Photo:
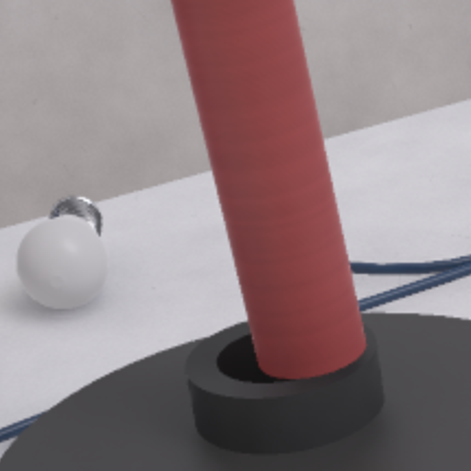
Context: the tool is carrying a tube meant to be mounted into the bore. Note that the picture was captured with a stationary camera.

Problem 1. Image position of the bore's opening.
(281, 353)
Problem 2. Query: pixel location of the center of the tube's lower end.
(312, 352)
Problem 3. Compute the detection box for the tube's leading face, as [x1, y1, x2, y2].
[258, 328, 366, 378]
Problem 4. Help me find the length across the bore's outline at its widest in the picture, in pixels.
130 px
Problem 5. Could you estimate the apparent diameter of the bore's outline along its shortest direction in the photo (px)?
55 px
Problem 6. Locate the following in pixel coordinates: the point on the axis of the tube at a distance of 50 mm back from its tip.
(242, 42)
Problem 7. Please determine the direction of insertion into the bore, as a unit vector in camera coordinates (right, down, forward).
[0.09, 0.86, 0.50]
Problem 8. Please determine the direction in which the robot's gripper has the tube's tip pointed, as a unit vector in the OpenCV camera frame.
[0.15, 0.86, 0.49]
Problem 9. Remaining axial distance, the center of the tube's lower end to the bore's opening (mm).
0.7 mm
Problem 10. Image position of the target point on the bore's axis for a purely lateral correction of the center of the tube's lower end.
(280, 349)
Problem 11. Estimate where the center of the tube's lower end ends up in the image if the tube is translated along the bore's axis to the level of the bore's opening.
(313, 356)
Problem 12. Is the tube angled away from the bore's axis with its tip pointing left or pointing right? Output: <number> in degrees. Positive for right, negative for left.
3
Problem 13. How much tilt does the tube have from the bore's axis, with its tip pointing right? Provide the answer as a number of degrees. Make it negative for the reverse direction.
3
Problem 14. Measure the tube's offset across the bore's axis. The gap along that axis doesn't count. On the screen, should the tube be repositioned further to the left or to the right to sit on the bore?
It should be repositioned further to the left.
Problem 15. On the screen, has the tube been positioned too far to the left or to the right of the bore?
It has been positioned too far to the right.
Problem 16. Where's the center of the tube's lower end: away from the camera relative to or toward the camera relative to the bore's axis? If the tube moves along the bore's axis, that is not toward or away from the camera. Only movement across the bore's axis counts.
toward
